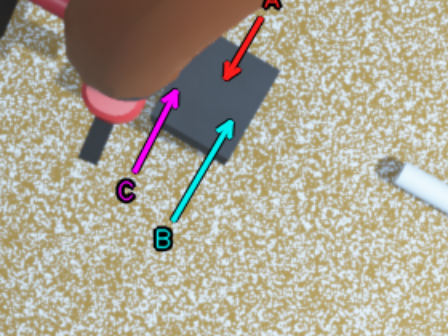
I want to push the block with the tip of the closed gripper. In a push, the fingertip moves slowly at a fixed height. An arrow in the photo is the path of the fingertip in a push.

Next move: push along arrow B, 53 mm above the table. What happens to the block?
It slides, and turns counterclockwise by about 20° (seen from above).

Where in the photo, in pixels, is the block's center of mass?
(213, 97)

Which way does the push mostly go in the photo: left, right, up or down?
up

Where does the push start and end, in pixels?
From (173, 219) to (230, 122)
